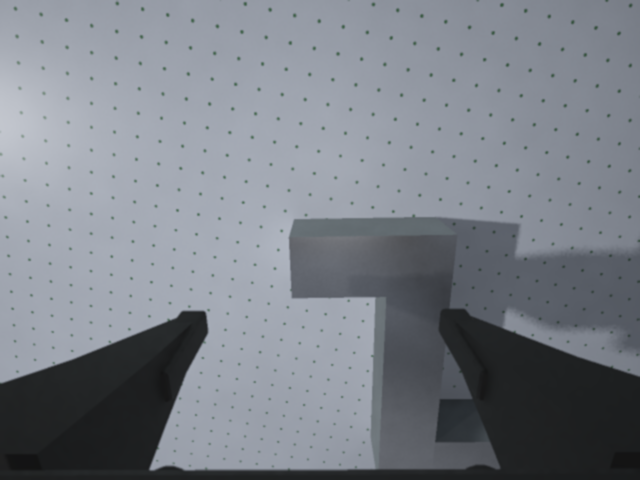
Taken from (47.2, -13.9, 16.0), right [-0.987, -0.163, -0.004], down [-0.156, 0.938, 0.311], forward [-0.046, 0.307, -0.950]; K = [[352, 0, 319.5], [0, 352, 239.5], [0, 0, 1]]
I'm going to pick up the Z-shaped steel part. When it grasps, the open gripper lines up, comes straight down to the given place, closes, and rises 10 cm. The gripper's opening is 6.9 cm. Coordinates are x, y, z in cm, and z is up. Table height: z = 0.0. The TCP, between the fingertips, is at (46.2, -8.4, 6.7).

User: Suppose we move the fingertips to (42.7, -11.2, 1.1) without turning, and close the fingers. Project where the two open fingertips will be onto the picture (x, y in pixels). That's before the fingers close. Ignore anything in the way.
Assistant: (333, 208) and (494, 207)

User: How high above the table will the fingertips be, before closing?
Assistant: 1.1 cm

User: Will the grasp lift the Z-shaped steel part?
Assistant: No.
